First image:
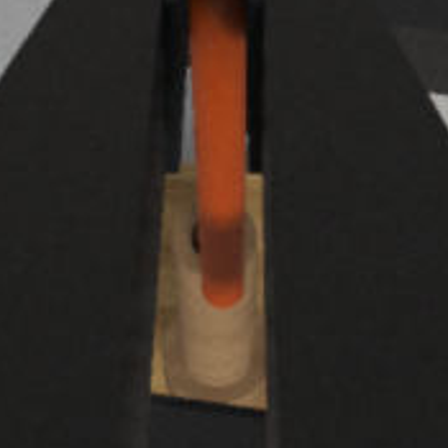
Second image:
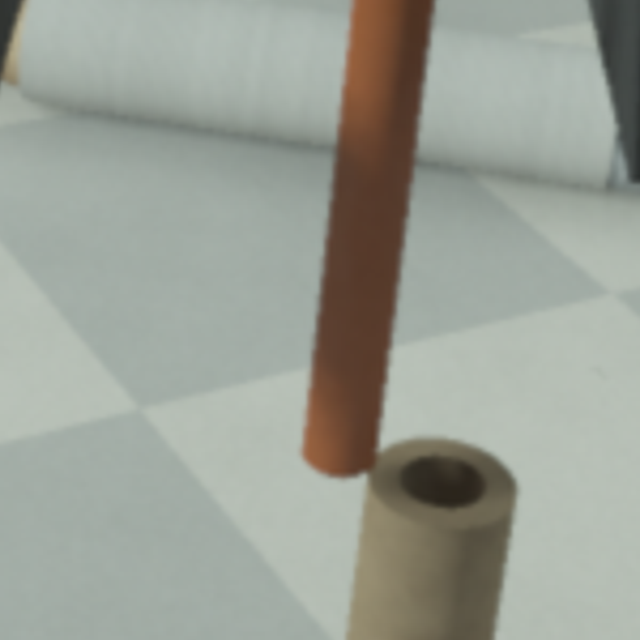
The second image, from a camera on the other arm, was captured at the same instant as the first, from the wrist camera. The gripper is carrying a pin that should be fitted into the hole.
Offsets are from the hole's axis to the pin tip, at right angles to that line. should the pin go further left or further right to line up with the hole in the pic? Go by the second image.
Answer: further right

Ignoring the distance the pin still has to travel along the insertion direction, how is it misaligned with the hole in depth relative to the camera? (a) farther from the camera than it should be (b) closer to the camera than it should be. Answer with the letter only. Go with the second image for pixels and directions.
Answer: b

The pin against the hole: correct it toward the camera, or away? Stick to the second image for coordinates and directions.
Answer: away

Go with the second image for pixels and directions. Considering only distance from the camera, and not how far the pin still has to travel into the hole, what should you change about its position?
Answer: Move it farther from the camera
